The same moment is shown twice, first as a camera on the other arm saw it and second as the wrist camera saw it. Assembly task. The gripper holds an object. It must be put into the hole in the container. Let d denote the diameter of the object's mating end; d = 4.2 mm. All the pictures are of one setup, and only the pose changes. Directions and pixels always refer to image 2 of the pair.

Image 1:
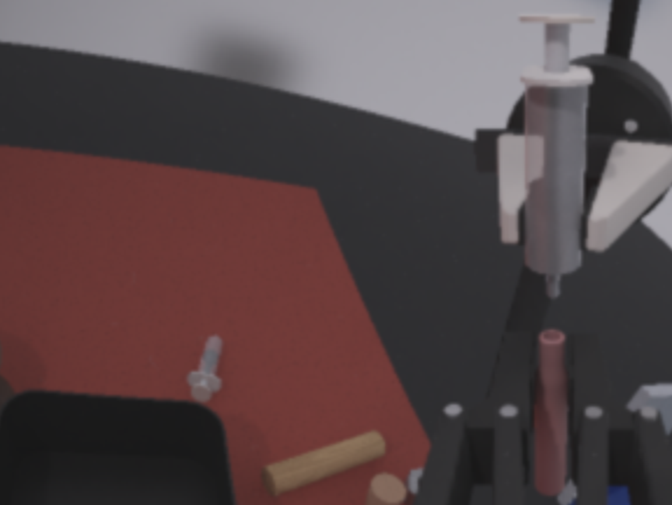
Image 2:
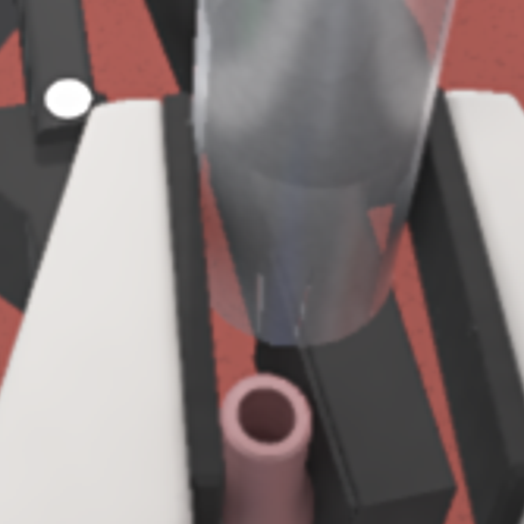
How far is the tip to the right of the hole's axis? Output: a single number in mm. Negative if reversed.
0
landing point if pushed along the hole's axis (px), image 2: [266, 415]
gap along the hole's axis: 15 mm

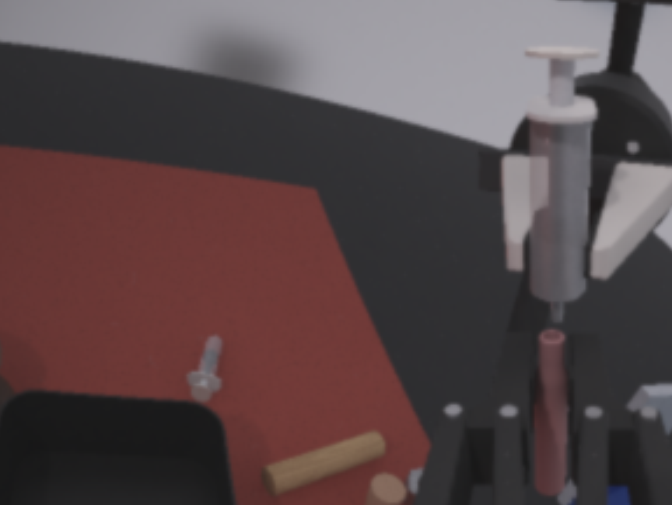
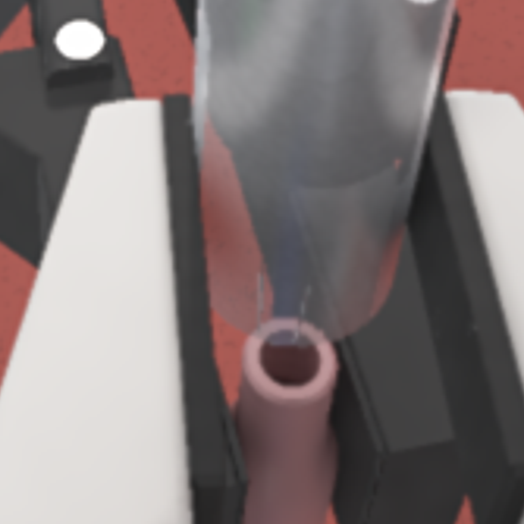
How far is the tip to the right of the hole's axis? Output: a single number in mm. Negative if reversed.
-1
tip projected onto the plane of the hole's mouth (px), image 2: [273, 363]
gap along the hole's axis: 6 mm

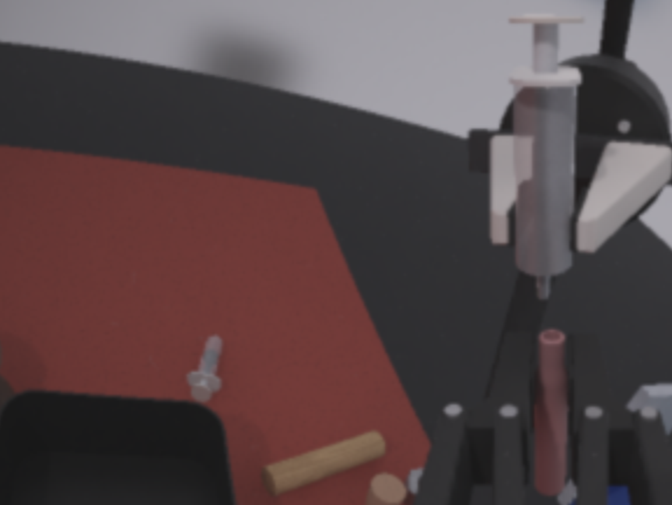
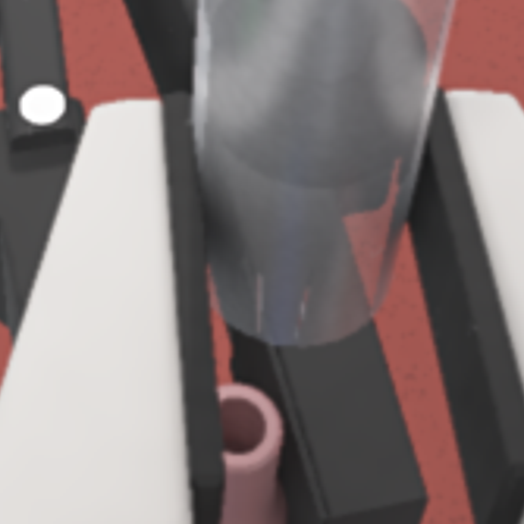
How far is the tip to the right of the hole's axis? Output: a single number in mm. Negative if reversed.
3
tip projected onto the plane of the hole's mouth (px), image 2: [266, 414]
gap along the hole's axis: 15 mm

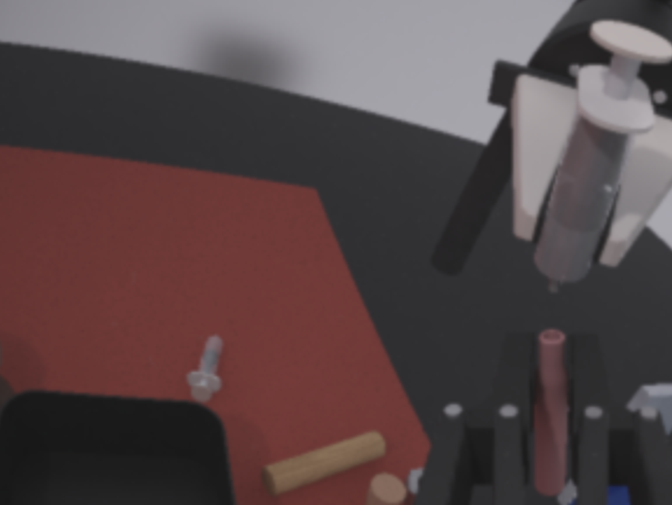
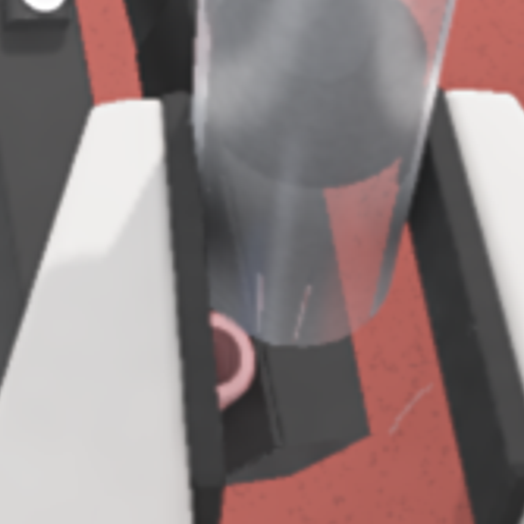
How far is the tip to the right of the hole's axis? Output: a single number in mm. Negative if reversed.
0
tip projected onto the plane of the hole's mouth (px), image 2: [217, 377]
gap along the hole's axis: 16 mm

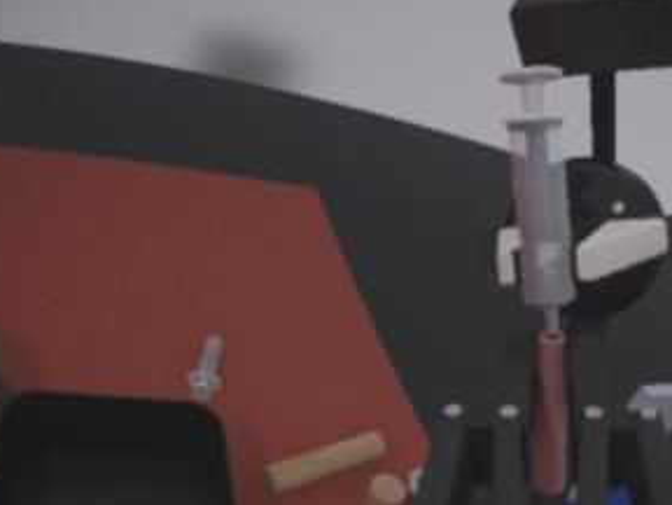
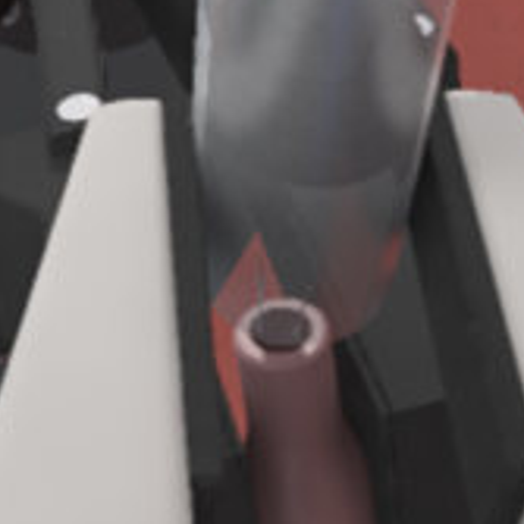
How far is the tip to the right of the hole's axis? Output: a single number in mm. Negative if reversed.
0
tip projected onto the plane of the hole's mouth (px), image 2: [279, 333]
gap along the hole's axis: 1 mm
